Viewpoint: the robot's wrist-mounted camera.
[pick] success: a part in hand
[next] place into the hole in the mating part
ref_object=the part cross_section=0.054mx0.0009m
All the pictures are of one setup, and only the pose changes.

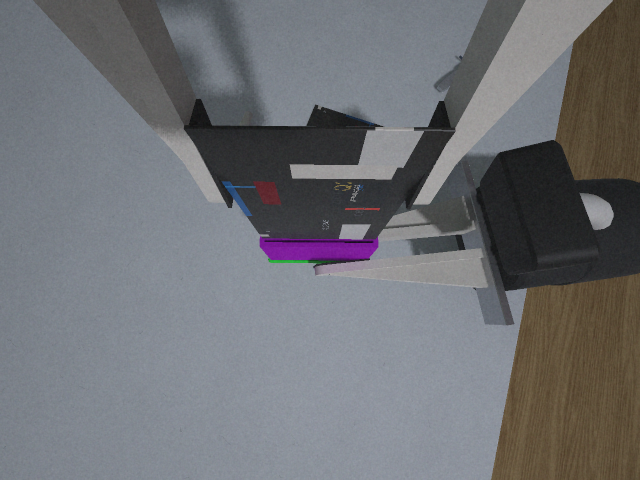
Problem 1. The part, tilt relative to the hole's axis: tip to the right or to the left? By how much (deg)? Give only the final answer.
0 degrees
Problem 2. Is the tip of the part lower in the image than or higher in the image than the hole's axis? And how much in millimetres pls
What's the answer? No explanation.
0 mm
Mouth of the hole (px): (318, 241)

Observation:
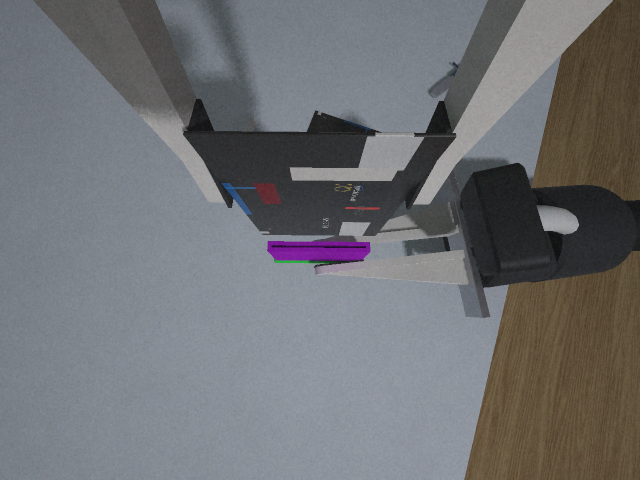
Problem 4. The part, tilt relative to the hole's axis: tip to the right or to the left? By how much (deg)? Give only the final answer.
0 degrees
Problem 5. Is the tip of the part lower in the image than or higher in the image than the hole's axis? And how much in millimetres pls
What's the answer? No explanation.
0 mm
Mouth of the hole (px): (318, 246)

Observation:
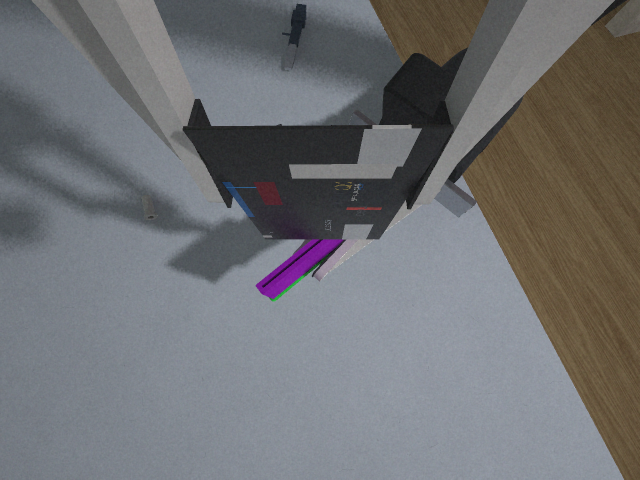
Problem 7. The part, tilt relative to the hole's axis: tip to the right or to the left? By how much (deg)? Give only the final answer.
Right, 1 degree
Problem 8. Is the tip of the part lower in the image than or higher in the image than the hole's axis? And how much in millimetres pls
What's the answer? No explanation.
Higher, 4 mm
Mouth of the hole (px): (305, 252)

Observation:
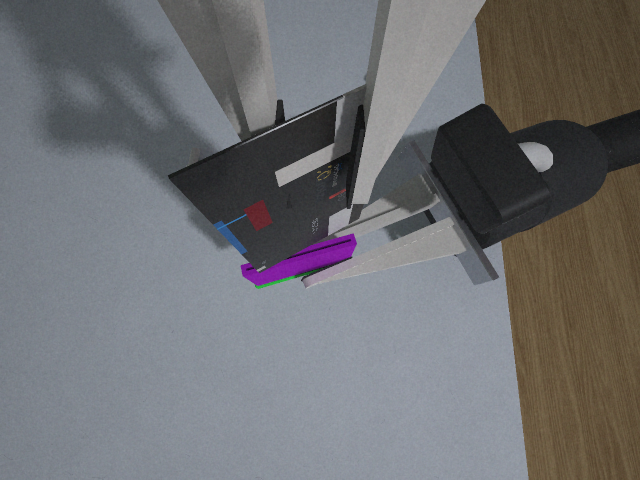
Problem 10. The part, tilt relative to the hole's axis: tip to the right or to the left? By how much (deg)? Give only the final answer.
0 degrees
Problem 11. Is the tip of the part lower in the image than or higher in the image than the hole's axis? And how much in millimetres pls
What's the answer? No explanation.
Higher, 3 mm
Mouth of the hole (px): (299, 254)

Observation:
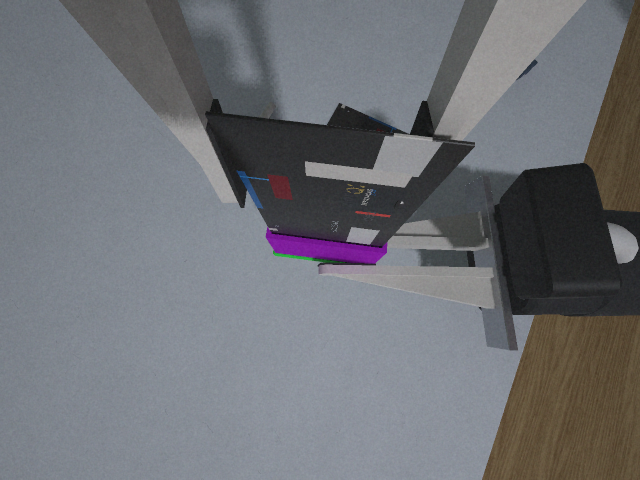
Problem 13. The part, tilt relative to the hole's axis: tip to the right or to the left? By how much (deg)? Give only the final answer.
0 degrees
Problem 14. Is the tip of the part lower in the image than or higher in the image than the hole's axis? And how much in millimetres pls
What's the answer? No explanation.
0 mm
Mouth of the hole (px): (326, 239)

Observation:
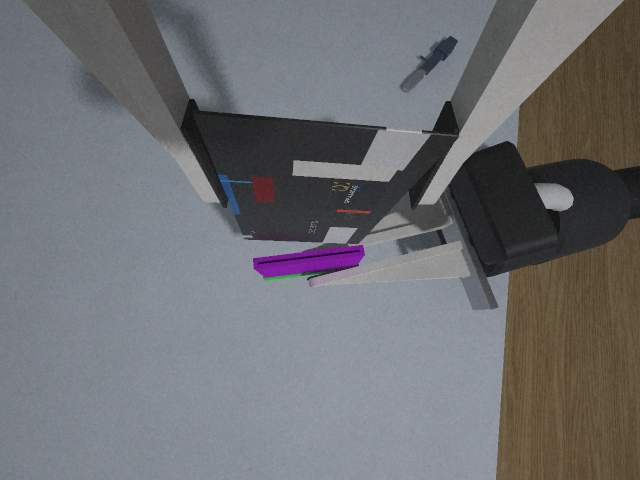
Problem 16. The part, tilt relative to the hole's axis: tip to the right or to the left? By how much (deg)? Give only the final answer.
Left, 7 degrees
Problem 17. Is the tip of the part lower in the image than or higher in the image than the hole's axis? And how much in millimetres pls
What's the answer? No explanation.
Higher, 4 mm
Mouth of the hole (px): (309, 256)

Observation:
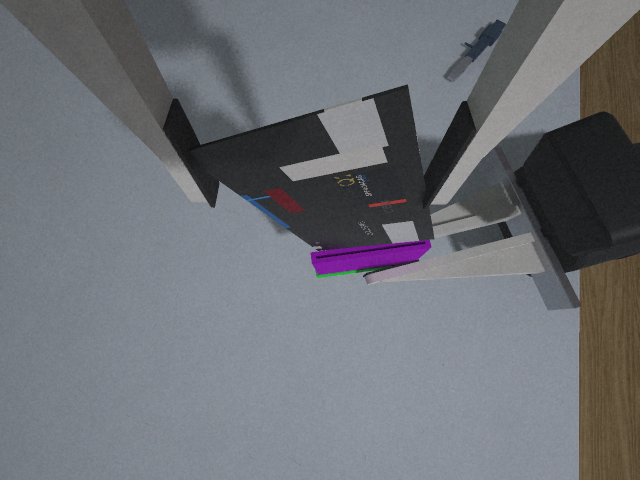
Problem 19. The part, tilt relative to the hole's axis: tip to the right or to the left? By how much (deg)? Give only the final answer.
Right, 18 degrees
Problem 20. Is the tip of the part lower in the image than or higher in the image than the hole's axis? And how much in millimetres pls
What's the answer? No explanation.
0 mm
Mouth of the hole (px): (370, 250)

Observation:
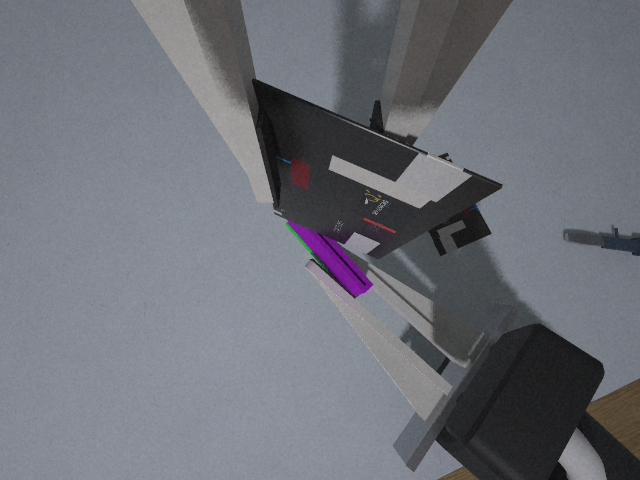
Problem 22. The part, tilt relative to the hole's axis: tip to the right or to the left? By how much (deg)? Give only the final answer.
Left, 3 degrees
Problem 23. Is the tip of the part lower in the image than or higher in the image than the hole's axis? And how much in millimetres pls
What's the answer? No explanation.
Higher, 2 mm
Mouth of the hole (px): (327, 242)
